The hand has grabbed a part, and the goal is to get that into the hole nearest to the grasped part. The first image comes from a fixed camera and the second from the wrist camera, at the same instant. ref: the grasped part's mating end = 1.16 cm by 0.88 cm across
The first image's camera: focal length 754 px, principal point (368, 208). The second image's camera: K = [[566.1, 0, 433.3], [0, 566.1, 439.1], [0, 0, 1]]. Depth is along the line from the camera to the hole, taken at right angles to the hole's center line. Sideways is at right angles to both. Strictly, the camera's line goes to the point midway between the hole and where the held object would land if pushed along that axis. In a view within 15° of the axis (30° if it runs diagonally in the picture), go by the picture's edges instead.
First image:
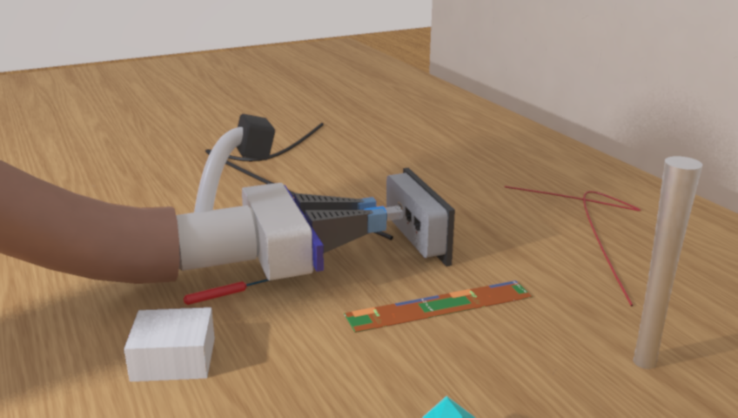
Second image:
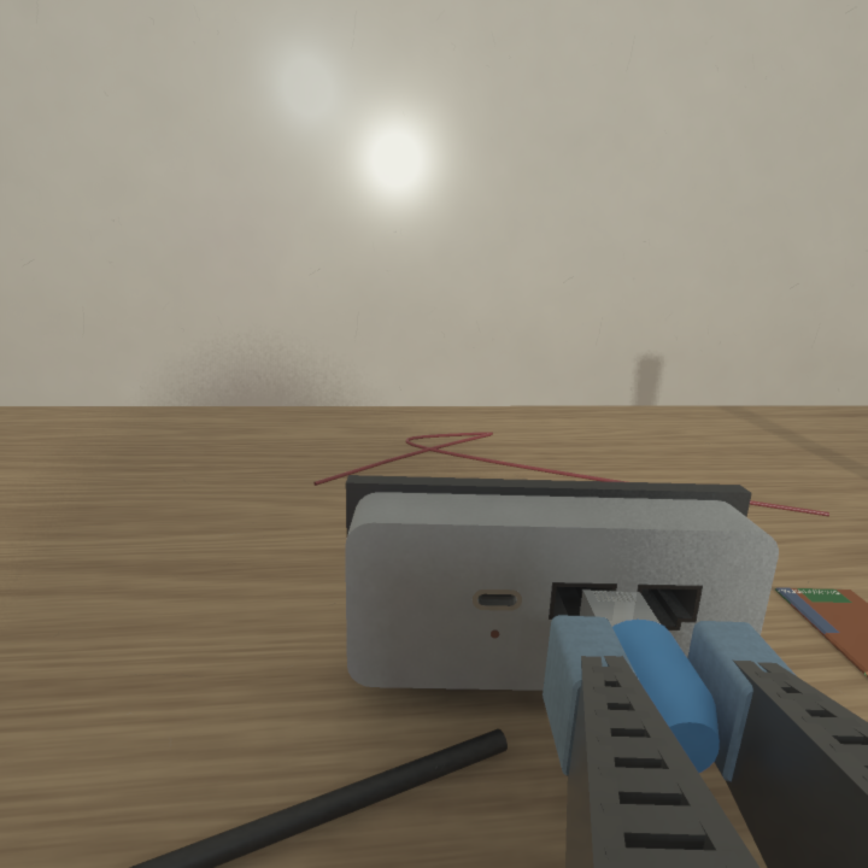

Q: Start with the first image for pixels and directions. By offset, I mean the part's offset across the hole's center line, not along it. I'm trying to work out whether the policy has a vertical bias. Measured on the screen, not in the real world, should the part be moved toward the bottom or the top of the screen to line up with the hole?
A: Bottom

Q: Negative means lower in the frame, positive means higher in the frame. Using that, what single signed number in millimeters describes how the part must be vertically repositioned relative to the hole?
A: -3 mm

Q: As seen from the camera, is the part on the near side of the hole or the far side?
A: near
